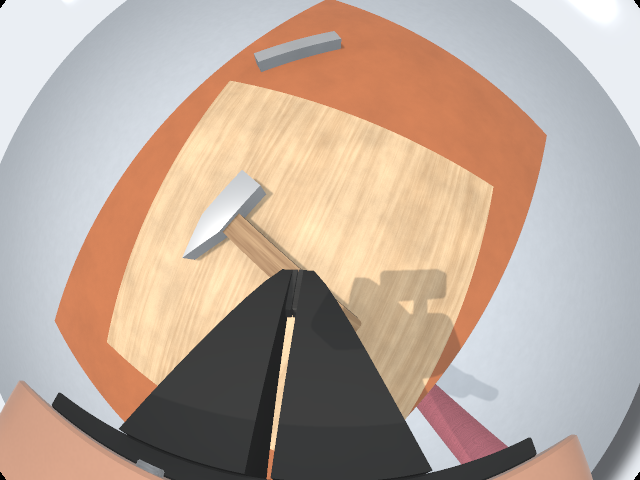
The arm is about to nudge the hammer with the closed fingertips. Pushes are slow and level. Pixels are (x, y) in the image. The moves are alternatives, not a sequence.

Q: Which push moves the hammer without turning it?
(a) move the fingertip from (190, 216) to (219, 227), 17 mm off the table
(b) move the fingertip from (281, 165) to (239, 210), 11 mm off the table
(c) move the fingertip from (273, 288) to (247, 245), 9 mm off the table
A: (b)
